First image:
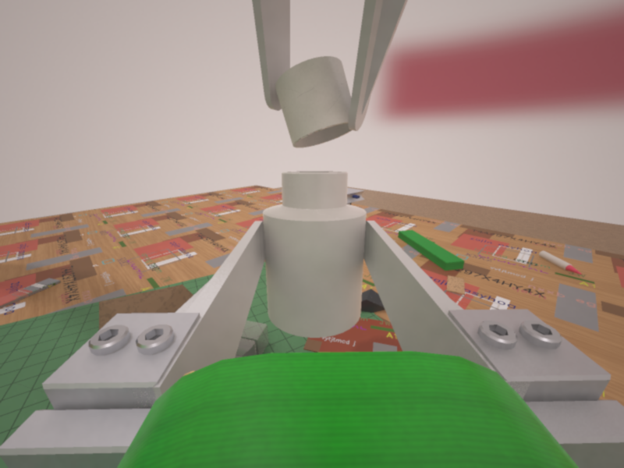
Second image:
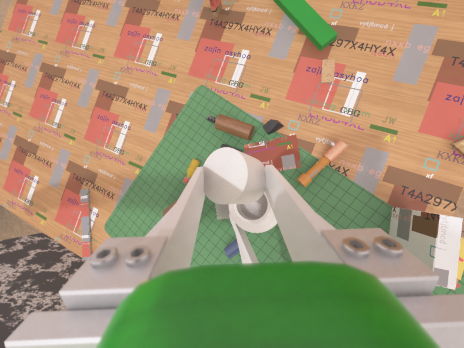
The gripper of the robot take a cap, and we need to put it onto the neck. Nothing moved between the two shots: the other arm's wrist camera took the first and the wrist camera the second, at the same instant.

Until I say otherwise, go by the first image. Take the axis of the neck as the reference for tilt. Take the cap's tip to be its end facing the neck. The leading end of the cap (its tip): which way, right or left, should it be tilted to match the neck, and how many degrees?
Left, 17°
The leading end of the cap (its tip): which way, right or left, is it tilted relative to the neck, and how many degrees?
Right, 17°
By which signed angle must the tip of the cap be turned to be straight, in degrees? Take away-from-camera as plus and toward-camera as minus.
+6°
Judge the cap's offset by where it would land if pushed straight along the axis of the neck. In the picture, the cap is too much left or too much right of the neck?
Too much right
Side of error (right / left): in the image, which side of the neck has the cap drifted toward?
Right
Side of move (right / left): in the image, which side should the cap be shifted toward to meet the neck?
Left
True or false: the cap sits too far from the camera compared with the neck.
True
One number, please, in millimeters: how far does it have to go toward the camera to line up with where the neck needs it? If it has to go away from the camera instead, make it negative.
+17.1 mm
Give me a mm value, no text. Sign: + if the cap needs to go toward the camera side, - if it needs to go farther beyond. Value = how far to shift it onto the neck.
17.1
